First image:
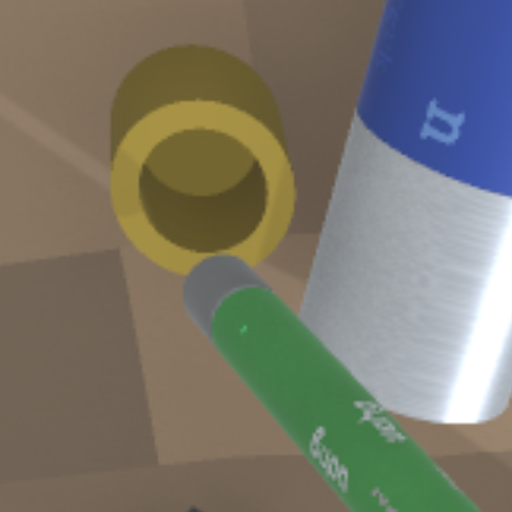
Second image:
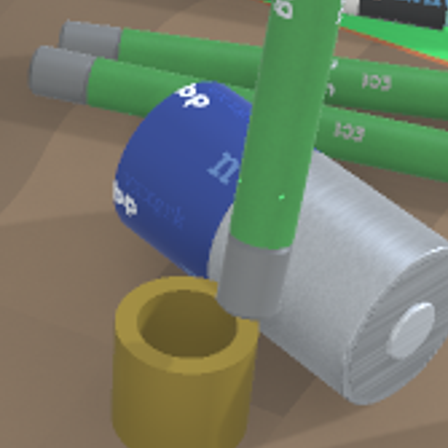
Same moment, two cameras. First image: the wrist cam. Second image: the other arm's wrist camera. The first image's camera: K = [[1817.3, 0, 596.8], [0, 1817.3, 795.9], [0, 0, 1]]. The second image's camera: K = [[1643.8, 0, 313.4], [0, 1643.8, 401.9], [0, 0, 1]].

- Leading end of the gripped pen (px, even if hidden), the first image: [218, 290]
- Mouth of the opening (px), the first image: [203, 191]
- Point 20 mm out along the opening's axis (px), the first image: [210, 253]
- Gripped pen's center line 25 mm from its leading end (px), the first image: [282, 362]
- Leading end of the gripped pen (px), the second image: [246, 307]
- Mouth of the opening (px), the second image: [187, 323]
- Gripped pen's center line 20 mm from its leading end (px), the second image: [269, 195]
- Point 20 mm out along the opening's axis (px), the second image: [194, 230]
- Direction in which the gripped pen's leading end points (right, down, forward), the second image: [-0.20, 0.85, 0.49]
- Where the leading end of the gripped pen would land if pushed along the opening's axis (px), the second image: [242, 344]
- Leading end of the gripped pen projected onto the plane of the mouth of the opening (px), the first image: [216, 264]
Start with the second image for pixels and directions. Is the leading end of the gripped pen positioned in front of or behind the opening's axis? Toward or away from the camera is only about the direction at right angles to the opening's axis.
In front
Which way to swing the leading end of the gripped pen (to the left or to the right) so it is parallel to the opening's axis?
Right
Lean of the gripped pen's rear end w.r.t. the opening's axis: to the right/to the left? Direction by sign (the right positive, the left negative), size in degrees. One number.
5
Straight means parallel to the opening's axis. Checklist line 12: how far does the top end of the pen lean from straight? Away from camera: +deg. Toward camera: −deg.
15°
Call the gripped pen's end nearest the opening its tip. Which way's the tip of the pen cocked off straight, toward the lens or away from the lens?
Toward
